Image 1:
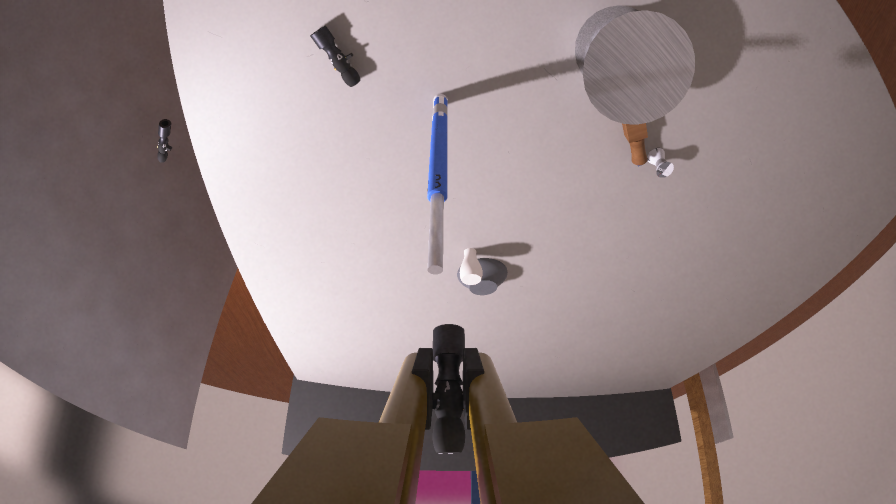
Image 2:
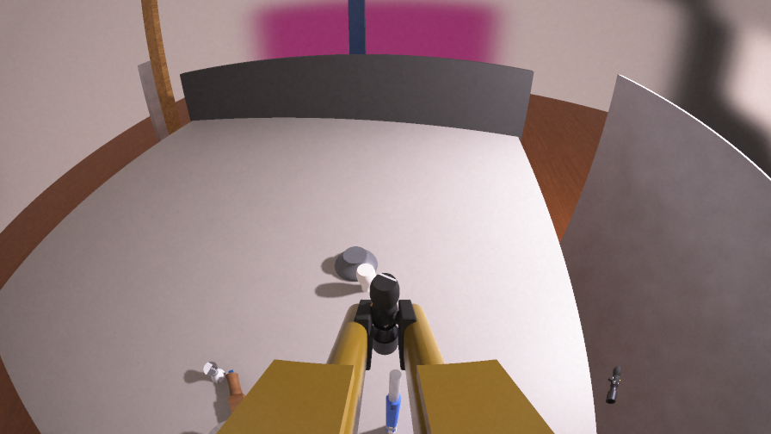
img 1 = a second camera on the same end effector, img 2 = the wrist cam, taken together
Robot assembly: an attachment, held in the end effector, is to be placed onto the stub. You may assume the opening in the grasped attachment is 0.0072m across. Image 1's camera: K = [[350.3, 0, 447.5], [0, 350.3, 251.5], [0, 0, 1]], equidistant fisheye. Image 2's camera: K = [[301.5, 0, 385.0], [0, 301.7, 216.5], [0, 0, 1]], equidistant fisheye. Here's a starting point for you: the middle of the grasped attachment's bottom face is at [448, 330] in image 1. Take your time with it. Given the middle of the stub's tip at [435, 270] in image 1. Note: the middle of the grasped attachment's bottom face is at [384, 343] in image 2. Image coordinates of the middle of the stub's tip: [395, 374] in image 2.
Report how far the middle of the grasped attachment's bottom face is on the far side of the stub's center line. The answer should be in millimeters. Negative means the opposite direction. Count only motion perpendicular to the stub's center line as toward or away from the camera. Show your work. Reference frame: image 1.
Image 1: leading end at [448, 330], stub at [435, 270]
Image 2: leading end at [384, 343], stub at [395, 374]
Let g be the gap along the axis, d the offset away from image 1's camera, and s the offset to the right in image 1
s ≈ 5.9 mm
In image 1 it looks 24.4 mm out along the axis: 0.82 g + 0.58 d - 0.01 s = 24.4
In image 2 it looks 15.1 mm out along the axis: 0.37 g + 0.93 d - 0.06 s = 15.1
Solving: g = 25.2 mm, d = 6.6 mm
=> +6.6
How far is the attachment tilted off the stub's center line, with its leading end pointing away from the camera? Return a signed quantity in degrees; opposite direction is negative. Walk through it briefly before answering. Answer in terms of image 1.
If it were straight, the attachment would be seen about 65° from end-on
It's seen about 65° from end-on
Its tail end leans 65 - 65 = 0°
=> 0
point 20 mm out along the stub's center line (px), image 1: [434, 311]
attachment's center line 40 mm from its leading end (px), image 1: [448, 428]
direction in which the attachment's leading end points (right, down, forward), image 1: [0.00, -0.79, 0.62]
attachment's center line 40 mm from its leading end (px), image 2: [384, 296]
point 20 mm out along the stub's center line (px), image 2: [396, 360]
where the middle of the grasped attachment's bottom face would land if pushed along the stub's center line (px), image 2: [384, 364]
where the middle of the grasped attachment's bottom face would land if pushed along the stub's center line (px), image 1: [448, 278]
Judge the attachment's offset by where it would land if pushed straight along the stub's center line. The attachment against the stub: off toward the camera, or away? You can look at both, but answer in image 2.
away
